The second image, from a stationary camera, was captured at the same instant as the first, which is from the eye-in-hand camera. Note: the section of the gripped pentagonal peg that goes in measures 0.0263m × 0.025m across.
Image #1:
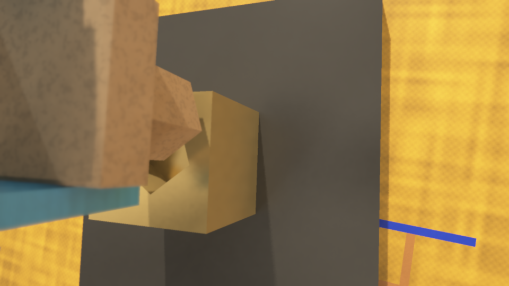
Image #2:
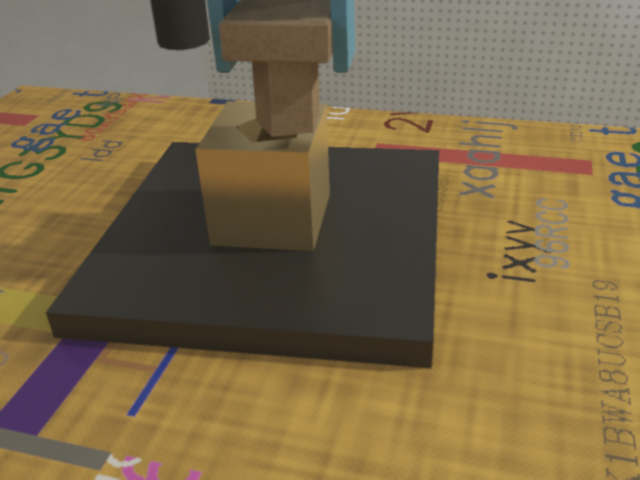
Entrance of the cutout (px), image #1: (152, 149)
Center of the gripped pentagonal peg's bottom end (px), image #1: (166, 117)
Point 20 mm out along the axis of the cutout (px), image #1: (110, 146)
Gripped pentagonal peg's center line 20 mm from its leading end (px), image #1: (122, 106)
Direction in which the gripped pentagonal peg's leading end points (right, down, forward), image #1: [0.35, 0.08, 0.93]
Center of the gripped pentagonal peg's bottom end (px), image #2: (289, 123)
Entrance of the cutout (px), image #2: (271, 127)
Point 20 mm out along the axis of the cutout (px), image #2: (267, 82)
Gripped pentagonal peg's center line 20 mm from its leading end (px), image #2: (287, 75)
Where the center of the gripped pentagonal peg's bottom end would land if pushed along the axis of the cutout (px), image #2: (290, 138)
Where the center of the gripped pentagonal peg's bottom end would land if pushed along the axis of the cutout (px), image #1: (177, 120)
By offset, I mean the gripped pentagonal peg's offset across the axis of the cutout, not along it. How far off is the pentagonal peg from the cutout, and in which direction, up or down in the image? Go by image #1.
11 mm up
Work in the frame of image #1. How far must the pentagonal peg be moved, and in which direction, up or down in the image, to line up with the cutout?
11 mm down
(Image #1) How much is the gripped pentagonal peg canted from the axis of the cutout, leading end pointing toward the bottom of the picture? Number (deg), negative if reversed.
+1
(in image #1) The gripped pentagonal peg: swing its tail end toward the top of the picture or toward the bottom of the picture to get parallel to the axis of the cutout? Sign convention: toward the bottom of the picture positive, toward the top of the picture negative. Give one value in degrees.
+1
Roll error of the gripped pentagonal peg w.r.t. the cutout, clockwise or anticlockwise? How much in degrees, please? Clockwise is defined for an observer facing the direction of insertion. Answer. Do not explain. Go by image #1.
0 degrees
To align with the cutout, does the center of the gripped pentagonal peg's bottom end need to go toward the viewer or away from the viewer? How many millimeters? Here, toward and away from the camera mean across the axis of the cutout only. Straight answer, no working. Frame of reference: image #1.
8 mm away
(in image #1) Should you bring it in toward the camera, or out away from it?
Out away from it
